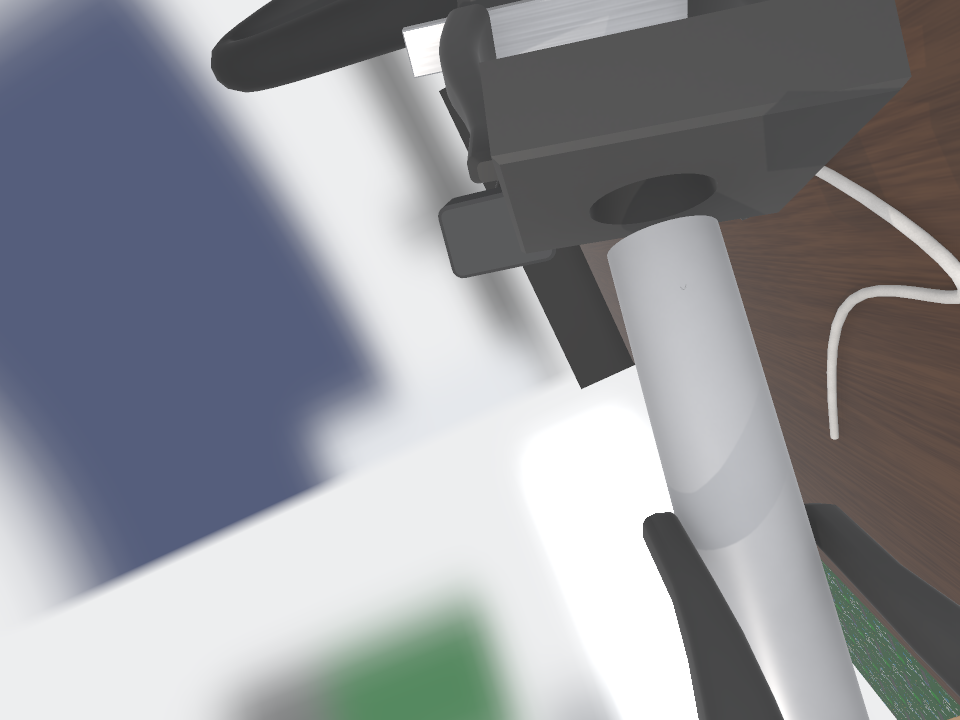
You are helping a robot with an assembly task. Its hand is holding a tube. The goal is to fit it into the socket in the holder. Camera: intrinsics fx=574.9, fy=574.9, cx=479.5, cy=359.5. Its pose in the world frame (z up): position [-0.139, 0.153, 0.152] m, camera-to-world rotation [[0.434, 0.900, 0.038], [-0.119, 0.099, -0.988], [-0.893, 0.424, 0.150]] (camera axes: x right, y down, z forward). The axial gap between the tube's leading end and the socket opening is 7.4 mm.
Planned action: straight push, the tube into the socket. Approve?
No. Tilt the tube's back end 6 degrees left and 2 degrees farther from the camera, pivoting on its tip. Move the tube 2.1 mm closer to the camera. Then slide it straight in.
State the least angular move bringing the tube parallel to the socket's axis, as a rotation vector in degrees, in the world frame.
[2, -5, -3]
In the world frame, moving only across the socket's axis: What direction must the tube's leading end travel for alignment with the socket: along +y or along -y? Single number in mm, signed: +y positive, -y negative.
1.9
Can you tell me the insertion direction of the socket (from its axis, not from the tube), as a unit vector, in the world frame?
[-0.93, -0.20, -0.30]
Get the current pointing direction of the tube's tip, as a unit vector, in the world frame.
[-0.94, -0.26, -0.20]
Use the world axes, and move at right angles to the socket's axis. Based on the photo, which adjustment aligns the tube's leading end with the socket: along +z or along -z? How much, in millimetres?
0.9 mm +z
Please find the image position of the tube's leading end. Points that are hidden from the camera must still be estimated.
(661, 241)
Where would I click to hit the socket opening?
(651, 201)
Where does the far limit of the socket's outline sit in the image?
(654, 220)
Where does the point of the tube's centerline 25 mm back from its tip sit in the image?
(696, 368)
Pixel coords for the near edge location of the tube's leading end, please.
(658, 223)
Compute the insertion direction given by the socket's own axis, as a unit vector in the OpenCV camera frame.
[-0.12, -0.99, 0.12]
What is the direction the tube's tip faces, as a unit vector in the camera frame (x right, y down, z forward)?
[-0.20, -0.96, 0.19]
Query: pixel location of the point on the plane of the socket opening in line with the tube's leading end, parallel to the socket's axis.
(655, 204)
